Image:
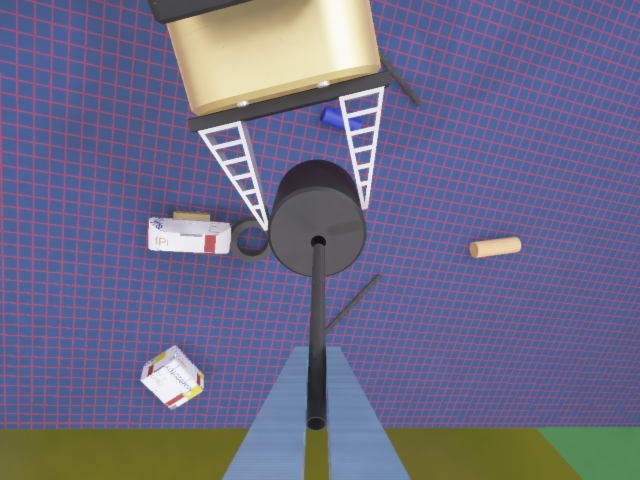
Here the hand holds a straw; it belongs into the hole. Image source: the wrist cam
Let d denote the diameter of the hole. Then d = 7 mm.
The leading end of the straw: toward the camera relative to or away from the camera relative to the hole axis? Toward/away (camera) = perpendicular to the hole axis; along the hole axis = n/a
toward

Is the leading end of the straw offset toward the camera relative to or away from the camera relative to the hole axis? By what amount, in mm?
toward, 4 mm
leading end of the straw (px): (318, 248)
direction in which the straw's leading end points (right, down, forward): [0.01, -0.48, 0.88]
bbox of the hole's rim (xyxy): [310, 235, 326, 249]
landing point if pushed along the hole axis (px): (318, 235)
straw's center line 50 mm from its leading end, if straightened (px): (318, 318)

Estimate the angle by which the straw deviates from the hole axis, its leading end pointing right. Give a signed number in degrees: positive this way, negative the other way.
0

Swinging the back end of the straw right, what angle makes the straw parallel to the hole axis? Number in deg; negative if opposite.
0

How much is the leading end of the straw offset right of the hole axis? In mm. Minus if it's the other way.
0
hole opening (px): (318, 242)
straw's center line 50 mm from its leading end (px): (317, 326)

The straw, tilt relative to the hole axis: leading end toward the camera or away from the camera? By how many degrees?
toward, 4 degrees
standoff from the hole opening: 14 mm
